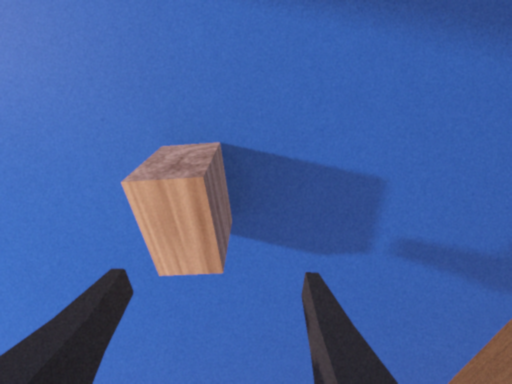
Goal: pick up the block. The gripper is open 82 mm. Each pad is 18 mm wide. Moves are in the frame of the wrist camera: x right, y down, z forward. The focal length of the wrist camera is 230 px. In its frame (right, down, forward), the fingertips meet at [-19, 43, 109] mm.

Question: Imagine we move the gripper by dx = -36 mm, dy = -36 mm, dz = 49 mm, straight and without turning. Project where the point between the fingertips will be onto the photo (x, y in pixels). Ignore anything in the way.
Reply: [175, 201]

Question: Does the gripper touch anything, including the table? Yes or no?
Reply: No

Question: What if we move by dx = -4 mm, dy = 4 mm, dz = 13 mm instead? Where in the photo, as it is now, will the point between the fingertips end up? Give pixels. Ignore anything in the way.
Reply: [212, 280]

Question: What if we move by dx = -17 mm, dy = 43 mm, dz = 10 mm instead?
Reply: [186, 358]

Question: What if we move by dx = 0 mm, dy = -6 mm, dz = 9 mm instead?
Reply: [219, 263]

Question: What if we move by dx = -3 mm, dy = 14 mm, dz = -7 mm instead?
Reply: [206, 320]

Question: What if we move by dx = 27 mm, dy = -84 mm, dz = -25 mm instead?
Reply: [278, 77]

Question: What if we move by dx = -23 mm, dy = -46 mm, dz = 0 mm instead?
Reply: [168, 185]

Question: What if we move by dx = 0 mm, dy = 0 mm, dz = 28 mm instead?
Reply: [224, 263]

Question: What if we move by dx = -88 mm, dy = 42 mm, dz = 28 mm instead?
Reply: [76, 333]
